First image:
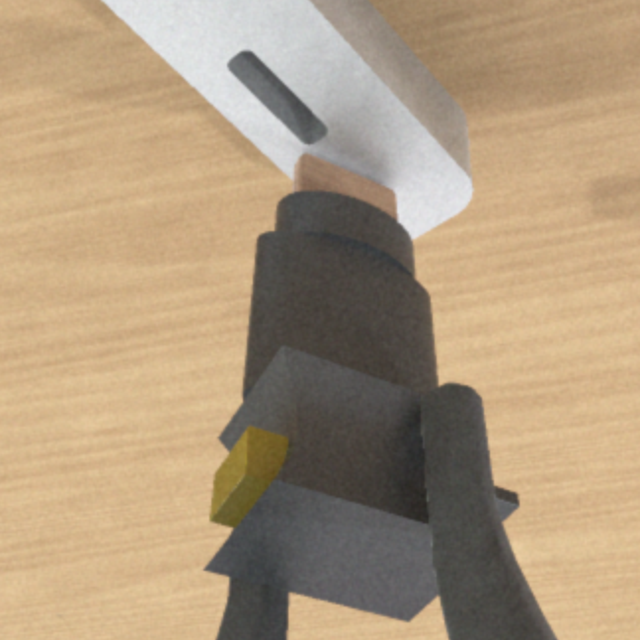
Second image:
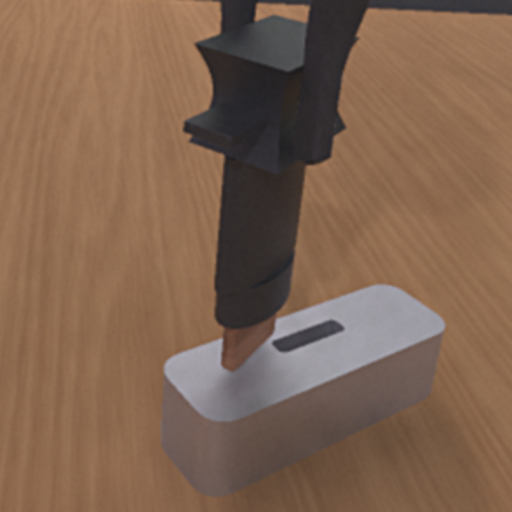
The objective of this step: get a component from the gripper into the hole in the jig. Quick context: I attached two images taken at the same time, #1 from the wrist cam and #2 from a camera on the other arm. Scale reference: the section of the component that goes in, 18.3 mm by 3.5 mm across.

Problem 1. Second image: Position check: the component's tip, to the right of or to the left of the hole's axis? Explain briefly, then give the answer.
Tip at [248, 349], hole at [308, 335]
Gap along the axis ≈ 2.2 mm
Pushed straight in, it lands at [247, 357]
Its miss has a component of 58.5 px to the left
Scale that way ≈ 4.29 px/mm
Offset = 58.5 / 4.29 = 13.6 mm
=> Left
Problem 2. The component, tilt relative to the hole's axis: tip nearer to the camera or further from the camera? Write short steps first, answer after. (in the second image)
Tip at [248, 349]
50 mm back along its center line: [269, 149]
If it were straight, that would be at [268, 144]
The difference has a component of 4.3 px nearer to the camera
At about 1.91 px/mm, that's 4.3 / 1.91 = 2.3 mm
Its tail end leans asin(2.3 / 50) = 3° that way, so its tip points further from the camera
=> Further
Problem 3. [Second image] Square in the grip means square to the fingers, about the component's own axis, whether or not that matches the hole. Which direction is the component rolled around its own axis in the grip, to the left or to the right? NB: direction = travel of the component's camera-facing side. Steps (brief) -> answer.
Across its tip, its midline runs from [242, 346] to [254, 352]
Square in the fingers, that would run from [244, 344] to [252, 353]
So it's rolled about 26° to the right
=> Right
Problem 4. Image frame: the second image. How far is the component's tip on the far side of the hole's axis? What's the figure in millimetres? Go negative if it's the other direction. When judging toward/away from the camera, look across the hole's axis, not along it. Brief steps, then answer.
The second image: tip at [248, 349], hole at [308, 335]
The first image: tip at [345, 178], hole at [278, 99]
Let g be the gap along the axis, d the offset away from the second image's camera, and s the offset to the right in the second image
s ≈ -13.6 mm
In the second image it looks -4.9 mm out along the axis: 0.82 g + 0.57 d + 0.02 s = -4.9
In the first image it looks 13.2 mm across the axis (right is positive): -0.99 d - 0.17 s = 13.2
Solving: g = 2.0 mm, d = -11.0 mm
=> -11.0
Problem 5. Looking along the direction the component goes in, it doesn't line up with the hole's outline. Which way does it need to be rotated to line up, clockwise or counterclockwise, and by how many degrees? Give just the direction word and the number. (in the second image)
clockwise 22
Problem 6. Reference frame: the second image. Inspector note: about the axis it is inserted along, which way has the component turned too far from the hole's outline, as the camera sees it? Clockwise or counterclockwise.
counterclockwise
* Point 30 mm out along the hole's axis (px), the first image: [259, 217]
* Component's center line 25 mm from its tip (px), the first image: [346, 278]
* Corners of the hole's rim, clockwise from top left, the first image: [222, 64], [247, 46], [332, 131], [307, 148]
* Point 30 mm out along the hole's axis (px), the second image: [323, 224]
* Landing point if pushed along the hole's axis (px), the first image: [346, 170]
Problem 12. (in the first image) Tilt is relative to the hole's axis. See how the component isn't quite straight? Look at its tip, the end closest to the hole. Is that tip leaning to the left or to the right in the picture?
Left
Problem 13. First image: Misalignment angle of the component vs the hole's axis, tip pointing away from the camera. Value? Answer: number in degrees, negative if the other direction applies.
1
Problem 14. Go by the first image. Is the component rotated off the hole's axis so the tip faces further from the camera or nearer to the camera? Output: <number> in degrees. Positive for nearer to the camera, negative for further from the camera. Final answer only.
-1
